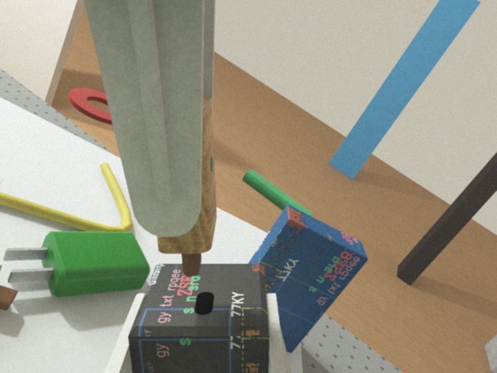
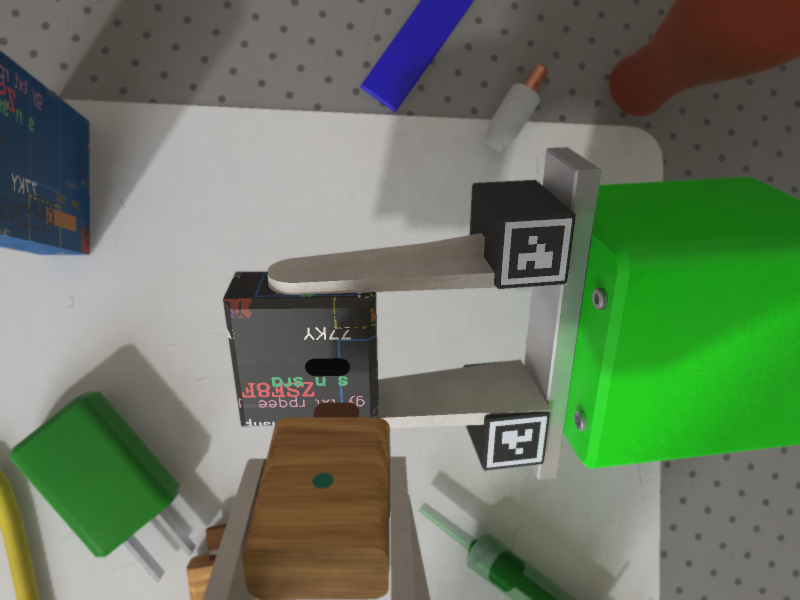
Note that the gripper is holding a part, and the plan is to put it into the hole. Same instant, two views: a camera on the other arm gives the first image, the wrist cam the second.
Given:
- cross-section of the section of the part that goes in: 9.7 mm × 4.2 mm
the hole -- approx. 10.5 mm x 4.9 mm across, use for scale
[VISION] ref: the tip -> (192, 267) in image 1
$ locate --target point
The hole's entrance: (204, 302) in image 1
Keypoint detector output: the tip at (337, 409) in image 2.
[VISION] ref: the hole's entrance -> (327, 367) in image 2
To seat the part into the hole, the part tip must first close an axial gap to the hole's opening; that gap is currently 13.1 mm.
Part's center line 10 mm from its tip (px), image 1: (190, 231)
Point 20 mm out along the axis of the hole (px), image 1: (201, 237)
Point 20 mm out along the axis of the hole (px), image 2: (320, 421)
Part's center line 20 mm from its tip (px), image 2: (328, 476)
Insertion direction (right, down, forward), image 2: [-0.01, -0.46, 0.89]
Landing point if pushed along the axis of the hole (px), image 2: (340, 375)
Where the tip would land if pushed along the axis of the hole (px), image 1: (194, 309)
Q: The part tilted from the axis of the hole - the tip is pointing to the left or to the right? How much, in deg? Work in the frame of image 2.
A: 1° right
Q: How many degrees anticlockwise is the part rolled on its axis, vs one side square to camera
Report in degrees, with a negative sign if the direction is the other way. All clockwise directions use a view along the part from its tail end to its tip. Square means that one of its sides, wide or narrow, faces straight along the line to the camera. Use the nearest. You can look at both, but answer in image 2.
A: 8
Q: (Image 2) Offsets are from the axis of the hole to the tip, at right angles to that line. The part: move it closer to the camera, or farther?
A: Closer
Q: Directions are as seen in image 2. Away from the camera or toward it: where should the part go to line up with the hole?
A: Toward it
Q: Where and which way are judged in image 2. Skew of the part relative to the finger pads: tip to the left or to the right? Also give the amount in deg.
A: 1° right
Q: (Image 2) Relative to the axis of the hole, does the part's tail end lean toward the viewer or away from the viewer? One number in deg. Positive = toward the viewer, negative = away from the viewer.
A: -1
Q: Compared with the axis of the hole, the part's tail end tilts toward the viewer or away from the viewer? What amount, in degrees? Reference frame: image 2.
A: 1° away
